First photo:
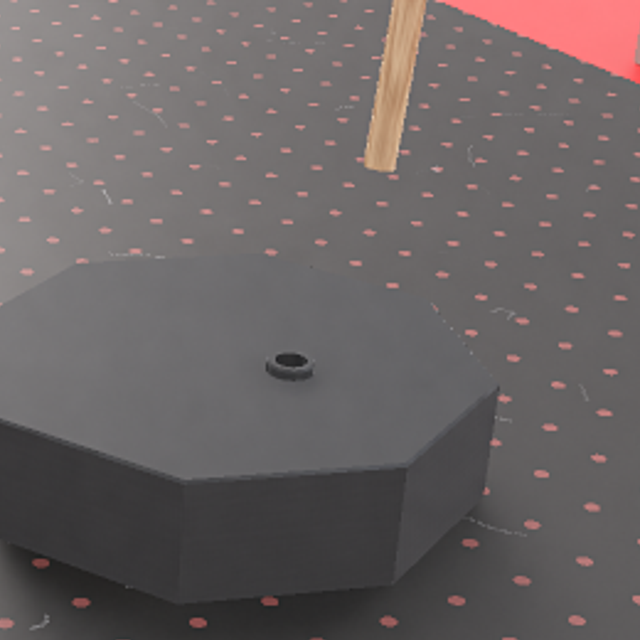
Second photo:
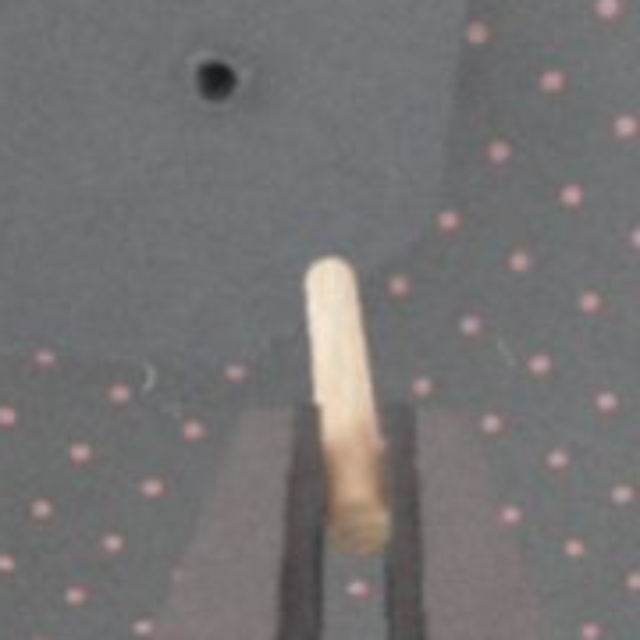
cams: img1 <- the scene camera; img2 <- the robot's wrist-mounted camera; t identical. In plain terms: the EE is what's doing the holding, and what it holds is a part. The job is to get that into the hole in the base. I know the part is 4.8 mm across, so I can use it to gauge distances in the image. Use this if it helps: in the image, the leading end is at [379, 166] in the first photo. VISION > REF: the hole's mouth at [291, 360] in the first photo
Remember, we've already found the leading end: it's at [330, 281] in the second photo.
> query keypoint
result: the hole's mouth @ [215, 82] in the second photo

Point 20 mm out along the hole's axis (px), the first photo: [300, 249]
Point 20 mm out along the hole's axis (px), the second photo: [204, 146]
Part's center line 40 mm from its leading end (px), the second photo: [351, 463]
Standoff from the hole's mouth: 39 mm
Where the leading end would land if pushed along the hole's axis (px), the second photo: [329, 134]
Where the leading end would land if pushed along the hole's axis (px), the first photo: [354, 396]
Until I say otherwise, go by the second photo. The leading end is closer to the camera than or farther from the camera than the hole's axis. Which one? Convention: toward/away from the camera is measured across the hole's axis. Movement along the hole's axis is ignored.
Farther
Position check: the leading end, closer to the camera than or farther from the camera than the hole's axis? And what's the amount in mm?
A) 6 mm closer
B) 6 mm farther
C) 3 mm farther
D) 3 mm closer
B
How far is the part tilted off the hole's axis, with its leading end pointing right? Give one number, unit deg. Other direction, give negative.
-1.6
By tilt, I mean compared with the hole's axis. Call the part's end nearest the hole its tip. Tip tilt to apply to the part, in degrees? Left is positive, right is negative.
-1.6°
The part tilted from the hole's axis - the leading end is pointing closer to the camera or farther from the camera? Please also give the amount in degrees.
Farther, 7.3 deg
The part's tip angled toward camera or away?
away
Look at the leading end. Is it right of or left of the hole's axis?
Right
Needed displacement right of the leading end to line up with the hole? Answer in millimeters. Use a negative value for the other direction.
-15
